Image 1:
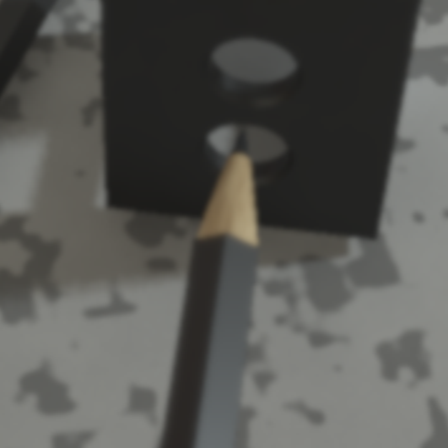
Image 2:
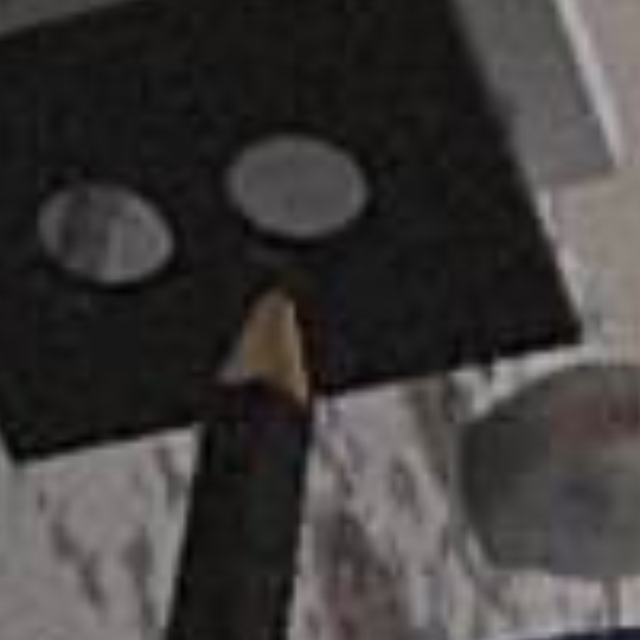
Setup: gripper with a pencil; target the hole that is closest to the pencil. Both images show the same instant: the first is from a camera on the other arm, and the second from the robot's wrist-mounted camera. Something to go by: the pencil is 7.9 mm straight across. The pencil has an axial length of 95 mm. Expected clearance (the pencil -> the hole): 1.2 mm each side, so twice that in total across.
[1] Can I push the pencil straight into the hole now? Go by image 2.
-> Yes. It's lined up and straight, so guide it straight in.
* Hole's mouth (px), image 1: (252, 74)
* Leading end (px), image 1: (242, 132)
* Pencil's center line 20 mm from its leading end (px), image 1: (221, 281)
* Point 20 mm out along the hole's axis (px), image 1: (233, 213)
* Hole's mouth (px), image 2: (295, 203)
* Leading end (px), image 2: (280, 271)
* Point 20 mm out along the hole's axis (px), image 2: (271, 375)
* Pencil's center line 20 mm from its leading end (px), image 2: (252, 455)
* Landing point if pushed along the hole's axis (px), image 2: (290, 202)
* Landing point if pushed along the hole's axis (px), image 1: (250, 75)
